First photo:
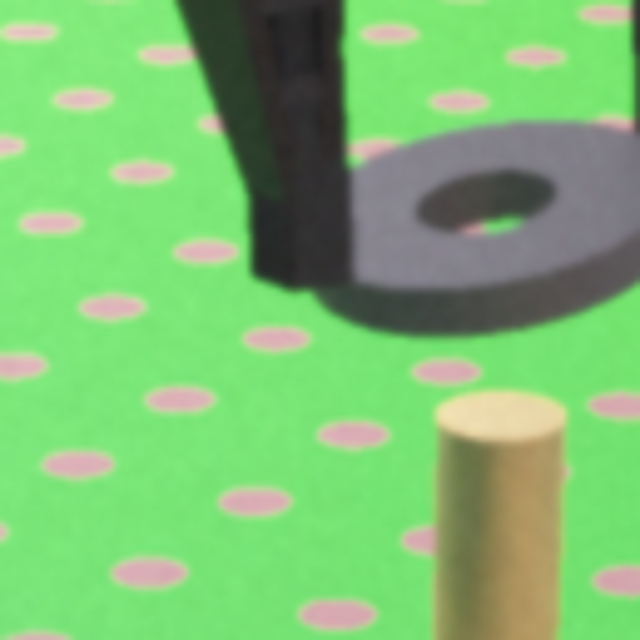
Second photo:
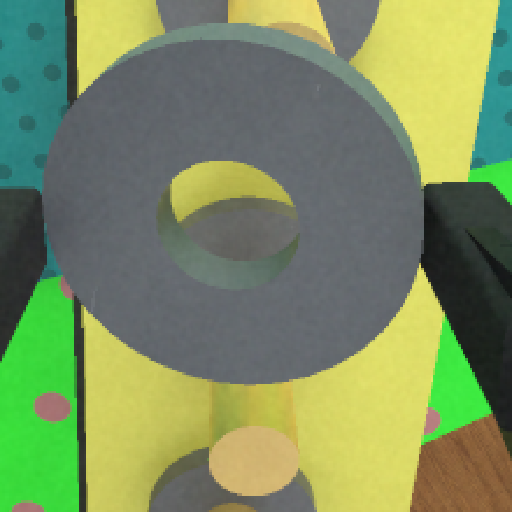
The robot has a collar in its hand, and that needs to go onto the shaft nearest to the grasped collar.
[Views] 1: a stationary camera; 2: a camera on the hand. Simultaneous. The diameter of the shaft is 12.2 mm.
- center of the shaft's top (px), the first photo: x=501, y=415
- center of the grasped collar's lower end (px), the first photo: x=493, y=253
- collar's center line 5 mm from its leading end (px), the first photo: x=486, y=203
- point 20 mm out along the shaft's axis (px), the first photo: x=507, y=211
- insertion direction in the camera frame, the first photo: [0.03, 0.88, 0.48]
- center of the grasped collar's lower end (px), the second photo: x=237, y=201
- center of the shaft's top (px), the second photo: x=284, y=76
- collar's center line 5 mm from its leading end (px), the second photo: x=227, y=225
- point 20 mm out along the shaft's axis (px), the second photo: x=297, y=148
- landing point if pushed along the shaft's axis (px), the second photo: x=236, y=127
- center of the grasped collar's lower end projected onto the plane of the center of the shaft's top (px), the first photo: x=488, y=446

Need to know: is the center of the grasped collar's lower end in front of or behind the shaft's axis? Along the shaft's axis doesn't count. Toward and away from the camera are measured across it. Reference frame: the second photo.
behind

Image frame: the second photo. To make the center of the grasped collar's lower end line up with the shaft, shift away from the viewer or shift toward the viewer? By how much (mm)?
5.3 mm toward

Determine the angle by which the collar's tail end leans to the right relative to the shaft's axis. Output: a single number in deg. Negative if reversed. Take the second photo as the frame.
-10.9

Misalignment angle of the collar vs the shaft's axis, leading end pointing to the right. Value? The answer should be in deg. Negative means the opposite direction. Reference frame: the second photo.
10.9

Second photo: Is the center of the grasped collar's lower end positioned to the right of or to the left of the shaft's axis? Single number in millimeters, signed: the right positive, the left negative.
-5.8

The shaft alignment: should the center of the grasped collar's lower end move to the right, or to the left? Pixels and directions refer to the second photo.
right
